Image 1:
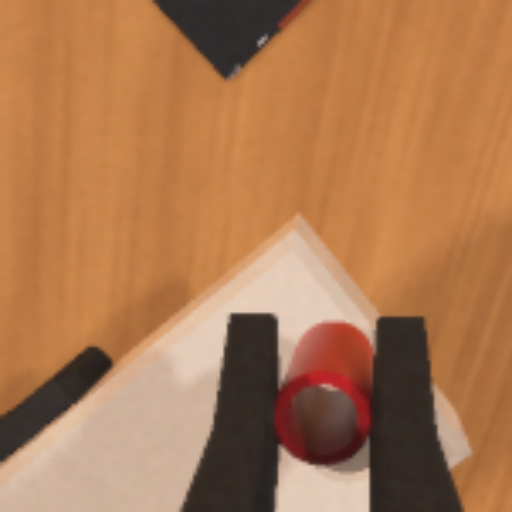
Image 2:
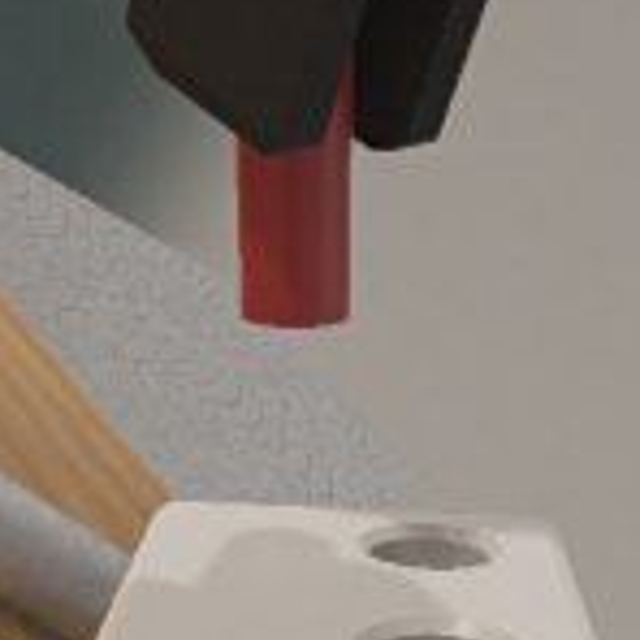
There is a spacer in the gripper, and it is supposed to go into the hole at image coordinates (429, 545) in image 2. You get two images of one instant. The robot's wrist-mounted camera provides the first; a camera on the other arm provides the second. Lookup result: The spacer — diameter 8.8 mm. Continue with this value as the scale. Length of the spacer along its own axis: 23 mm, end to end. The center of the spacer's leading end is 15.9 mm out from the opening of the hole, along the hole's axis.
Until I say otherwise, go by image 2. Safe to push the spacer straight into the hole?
Not yet. Tilt the spacer's tail end 2.1° away from the camera, pivoting on its tip. Move the spacer 11.9 mm right and 7.1 mm toward the camera. Then slide it straight in.
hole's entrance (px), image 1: (348, 437)
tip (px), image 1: (334, 360)
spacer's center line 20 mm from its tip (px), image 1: (323, 410)
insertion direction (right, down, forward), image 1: [0.02, -0.32, 0.95]
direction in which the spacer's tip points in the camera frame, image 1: [0.07, -0.32, 0.94]
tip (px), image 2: (295, 316)
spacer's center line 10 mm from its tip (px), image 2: (293, 175)
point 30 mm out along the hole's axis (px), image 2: (462, 124)
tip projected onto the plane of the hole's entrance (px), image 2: (291, 514)
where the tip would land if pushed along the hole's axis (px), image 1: (333, 331)
